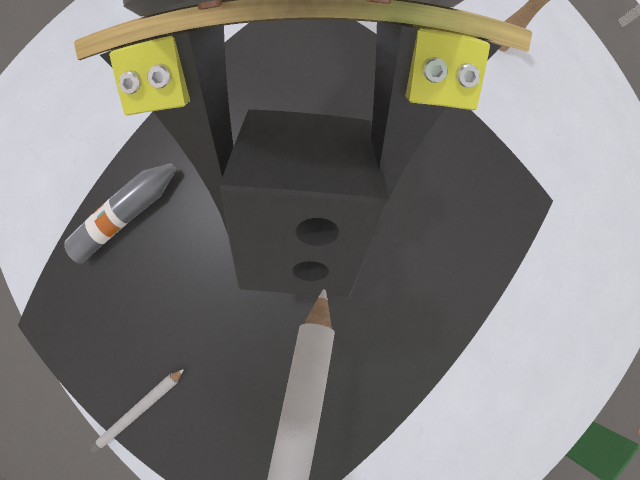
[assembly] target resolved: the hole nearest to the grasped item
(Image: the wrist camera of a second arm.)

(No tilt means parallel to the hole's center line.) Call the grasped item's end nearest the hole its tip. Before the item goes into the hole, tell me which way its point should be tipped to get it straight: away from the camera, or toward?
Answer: Away
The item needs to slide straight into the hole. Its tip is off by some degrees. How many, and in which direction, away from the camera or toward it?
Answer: 3 degrees, toward the camera.
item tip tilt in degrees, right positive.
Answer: 9
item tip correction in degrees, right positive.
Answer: -9
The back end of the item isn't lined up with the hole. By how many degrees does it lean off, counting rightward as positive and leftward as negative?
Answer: -9°
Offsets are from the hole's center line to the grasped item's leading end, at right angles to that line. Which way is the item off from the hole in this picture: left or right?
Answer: right
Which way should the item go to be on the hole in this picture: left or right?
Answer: left
